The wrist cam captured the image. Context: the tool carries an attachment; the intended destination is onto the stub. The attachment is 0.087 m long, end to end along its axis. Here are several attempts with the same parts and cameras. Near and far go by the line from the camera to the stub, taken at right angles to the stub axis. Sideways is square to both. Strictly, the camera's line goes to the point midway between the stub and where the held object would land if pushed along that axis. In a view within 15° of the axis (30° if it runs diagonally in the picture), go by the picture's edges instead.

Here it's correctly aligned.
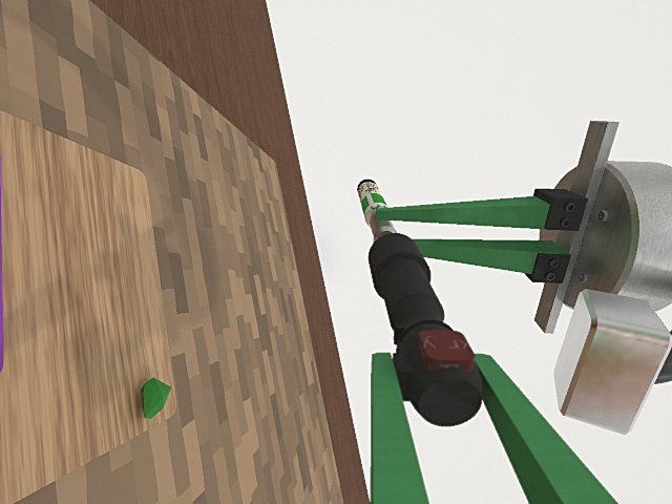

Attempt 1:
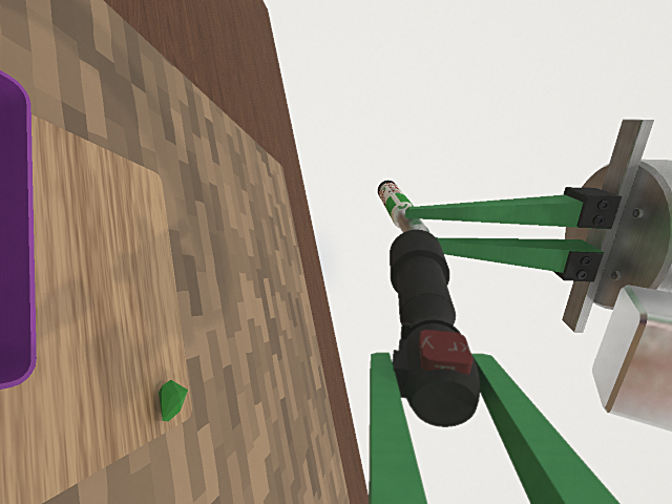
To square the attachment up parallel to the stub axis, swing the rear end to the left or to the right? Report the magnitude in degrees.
right, 7°

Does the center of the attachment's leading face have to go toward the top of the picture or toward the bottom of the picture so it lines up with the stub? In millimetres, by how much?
down, 0.7 mm

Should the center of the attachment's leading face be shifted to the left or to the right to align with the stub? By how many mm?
right, 7.3 mm

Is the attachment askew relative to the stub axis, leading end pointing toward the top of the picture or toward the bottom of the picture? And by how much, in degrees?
up, 3°

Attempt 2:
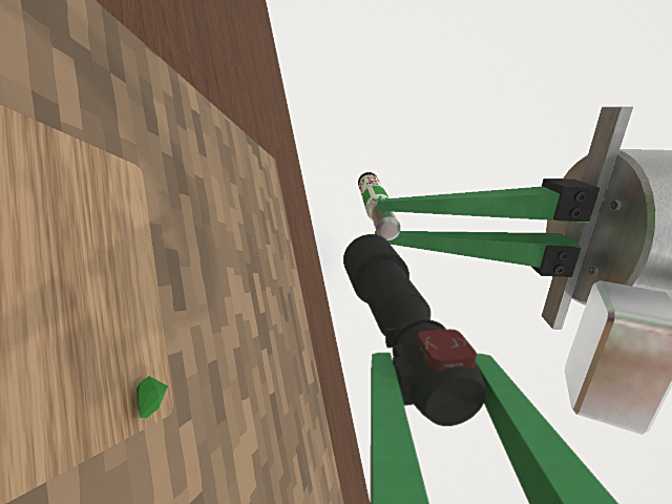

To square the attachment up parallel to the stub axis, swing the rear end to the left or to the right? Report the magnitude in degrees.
left, 8°

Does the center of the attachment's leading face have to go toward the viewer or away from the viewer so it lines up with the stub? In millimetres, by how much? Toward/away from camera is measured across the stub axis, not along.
toward, 2.6 mm

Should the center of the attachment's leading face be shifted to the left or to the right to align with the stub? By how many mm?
right, 13.7 mm

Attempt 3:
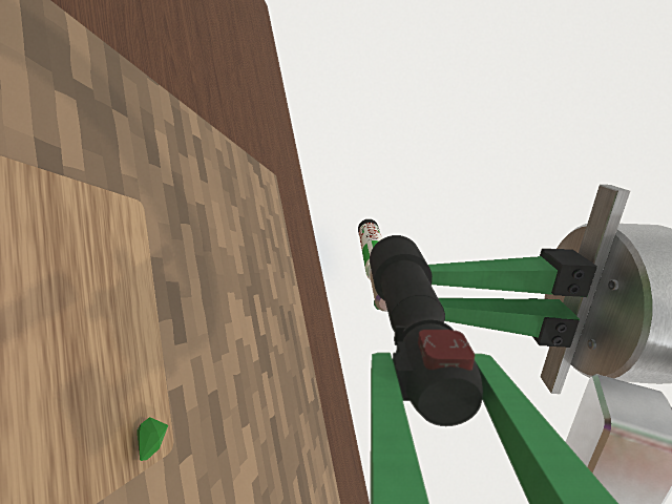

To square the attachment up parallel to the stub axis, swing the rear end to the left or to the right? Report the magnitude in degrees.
0°

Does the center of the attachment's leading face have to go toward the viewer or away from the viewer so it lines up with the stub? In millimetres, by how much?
away, 25.4 mm

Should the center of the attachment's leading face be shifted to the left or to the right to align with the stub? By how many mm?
left, 9.7 mm

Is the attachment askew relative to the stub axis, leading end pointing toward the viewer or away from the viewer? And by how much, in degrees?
away, 1°

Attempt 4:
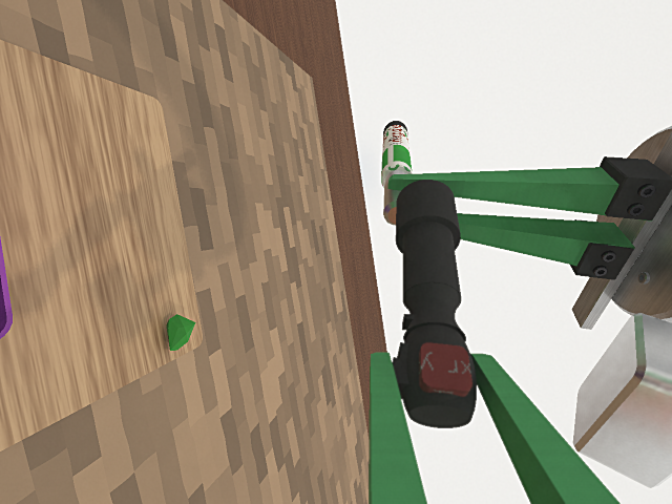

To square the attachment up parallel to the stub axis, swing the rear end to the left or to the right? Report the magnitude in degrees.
right, 2°

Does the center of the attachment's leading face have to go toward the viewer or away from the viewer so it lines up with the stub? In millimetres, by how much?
away, 5.8 mm

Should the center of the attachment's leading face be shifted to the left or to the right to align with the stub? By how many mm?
left, 11.8 mm

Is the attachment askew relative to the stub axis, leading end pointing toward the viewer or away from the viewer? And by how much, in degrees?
toward, 9°

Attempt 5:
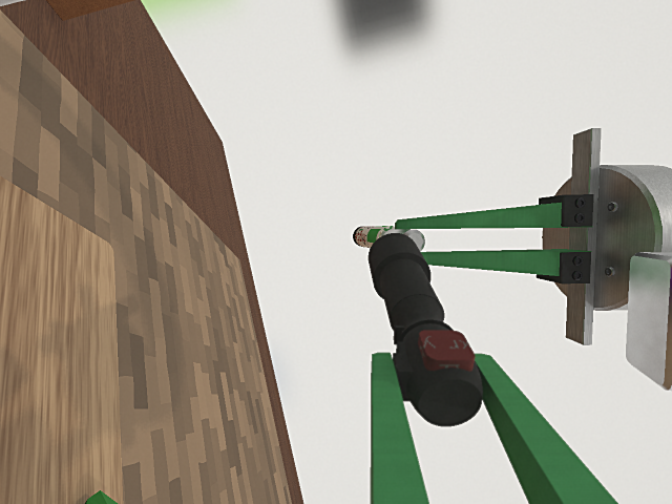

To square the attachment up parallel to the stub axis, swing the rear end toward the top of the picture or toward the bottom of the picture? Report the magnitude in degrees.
up, 20°

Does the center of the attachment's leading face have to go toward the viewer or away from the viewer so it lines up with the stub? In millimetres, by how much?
away, 13.5 mm

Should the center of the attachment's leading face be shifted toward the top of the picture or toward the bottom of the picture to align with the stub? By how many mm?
up, 8.8 mm

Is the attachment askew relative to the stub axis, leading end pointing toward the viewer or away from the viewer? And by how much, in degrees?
away, 5°

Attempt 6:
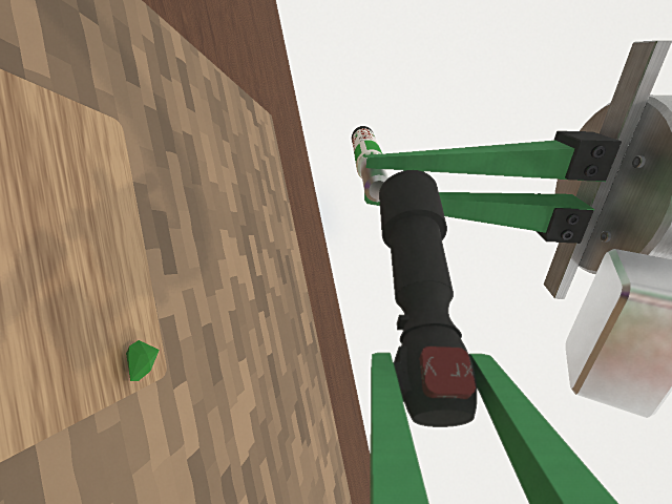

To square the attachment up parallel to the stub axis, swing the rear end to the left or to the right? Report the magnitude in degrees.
right, 10°

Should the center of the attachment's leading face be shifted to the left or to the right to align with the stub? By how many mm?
left, 11.0 mm

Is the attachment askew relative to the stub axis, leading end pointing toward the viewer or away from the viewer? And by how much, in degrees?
toward, 18°

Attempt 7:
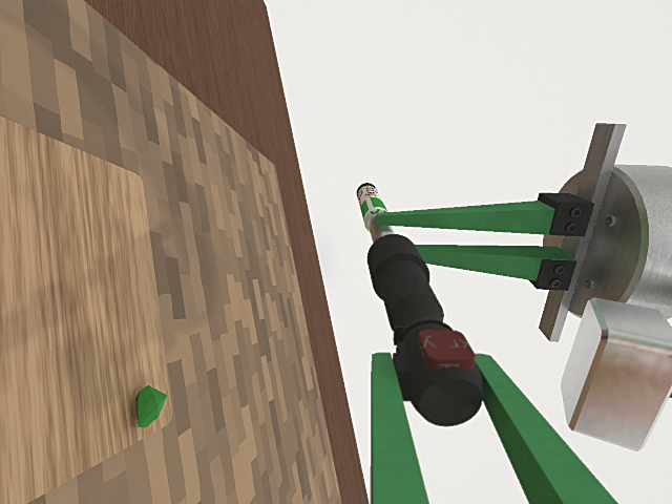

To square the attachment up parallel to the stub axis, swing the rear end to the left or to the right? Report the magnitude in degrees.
0°

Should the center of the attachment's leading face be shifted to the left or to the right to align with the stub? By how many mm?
left, 0.3 mm

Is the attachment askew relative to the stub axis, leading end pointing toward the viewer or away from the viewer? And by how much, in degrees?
0°
